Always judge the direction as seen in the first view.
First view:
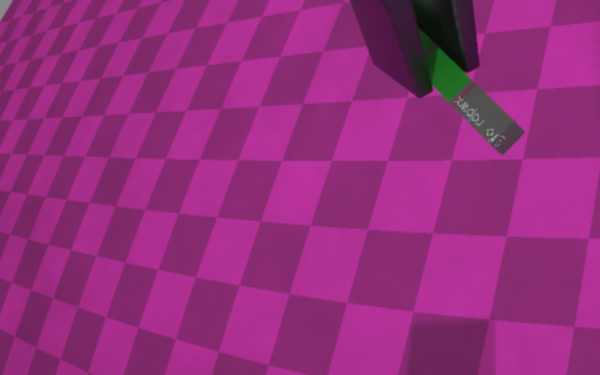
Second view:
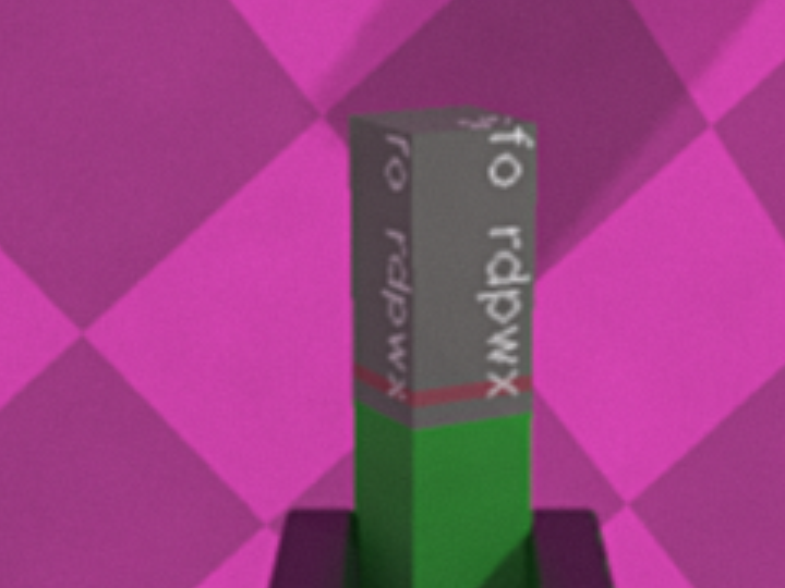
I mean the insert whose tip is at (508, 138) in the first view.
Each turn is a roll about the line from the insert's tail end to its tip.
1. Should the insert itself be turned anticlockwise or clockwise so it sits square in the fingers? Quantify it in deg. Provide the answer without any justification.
28 degrees clockwise

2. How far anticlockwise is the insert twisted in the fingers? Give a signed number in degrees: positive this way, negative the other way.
28
